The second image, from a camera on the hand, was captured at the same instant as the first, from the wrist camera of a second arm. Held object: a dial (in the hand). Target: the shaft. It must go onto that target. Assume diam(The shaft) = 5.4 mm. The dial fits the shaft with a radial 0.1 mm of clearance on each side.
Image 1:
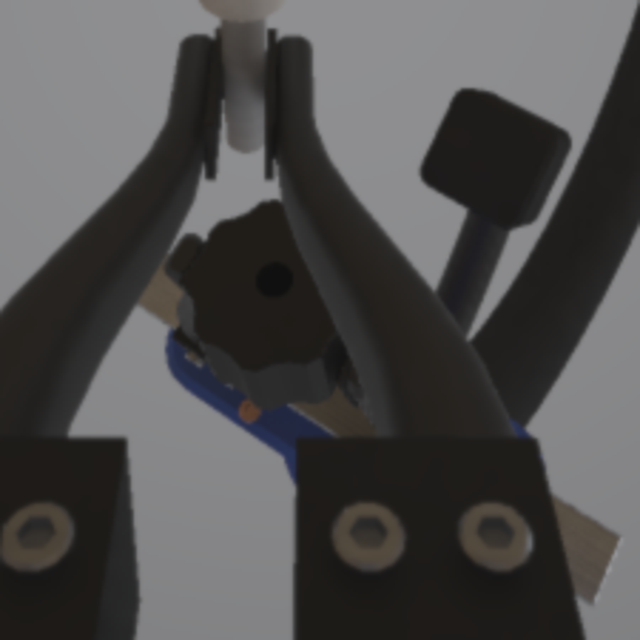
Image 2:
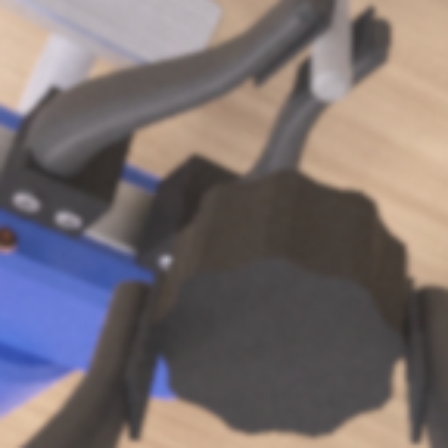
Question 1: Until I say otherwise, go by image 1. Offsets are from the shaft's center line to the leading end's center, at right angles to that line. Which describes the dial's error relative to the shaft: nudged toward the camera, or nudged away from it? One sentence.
It's nudged toward the camera.
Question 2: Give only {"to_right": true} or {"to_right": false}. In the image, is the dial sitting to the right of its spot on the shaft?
{"to_right": true}
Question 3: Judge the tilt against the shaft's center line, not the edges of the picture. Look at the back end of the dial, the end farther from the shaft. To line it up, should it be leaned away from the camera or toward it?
Toward it
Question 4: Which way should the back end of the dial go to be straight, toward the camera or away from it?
Toward the camera, by 2.9°.
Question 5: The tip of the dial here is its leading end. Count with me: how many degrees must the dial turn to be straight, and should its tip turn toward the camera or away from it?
2.9 degrees, away from the camera.
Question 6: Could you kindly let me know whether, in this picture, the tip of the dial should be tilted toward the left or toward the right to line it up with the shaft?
The tip should be tilted toward the right.
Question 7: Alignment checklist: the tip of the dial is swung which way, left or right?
left
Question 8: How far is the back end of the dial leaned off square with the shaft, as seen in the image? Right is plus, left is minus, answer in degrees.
7.7°
